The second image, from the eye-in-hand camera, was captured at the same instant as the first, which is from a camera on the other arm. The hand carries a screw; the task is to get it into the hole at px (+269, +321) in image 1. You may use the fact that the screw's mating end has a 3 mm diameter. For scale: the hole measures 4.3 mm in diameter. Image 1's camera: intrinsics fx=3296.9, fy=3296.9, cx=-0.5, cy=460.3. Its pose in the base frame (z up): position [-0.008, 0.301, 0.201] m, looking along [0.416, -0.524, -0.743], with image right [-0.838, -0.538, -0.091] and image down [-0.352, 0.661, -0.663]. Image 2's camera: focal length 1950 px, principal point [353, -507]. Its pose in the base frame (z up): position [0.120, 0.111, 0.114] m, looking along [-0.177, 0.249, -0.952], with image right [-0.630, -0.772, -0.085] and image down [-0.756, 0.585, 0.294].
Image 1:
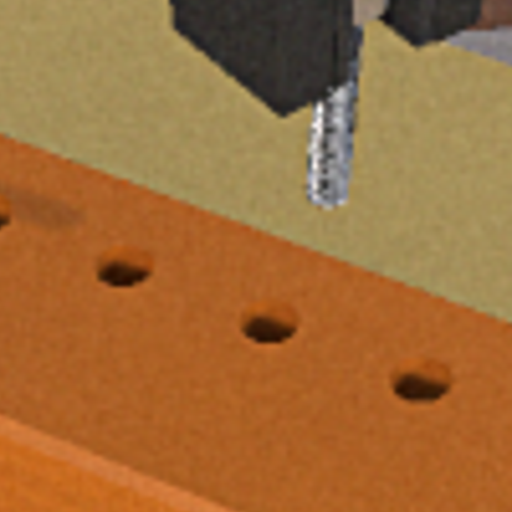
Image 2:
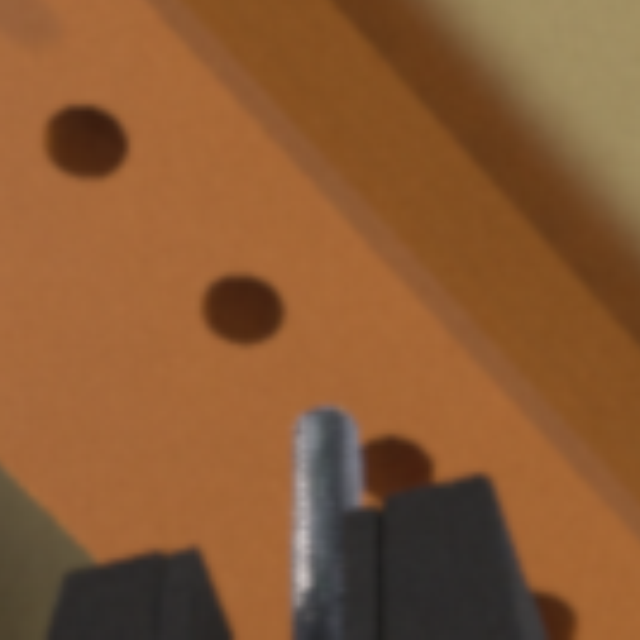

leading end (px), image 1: [326, 195]
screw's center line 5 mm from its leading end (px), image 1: [331, 138]
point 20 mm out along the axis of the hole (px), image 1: [259, 110]
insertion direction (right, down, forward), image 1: [0.09, 0.66, 0.74]
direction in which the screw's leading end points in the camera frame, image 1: [0.00, 0.71, 0.70]
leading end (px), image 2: [325, 430]
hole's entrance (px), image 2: [242, 309]
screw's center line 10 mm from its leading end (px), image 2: [328, 612]
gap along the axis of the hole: 9.1 mm
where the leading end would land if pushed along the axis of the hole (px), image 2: [343, 292]
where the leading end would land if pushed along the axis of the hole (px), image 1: [328, 288]
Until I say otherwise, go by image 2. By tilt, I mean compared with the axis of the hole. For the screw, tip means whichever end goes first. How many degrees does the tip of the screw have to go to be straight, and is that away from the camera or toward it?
3°, toward the camera
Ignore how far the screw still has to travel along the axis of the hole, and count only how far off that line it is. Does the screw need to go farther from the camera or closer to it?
Farther from the camera, by 2.1 mm.
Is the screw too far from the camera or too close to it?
Too close to the camera, by 2.1 mm.
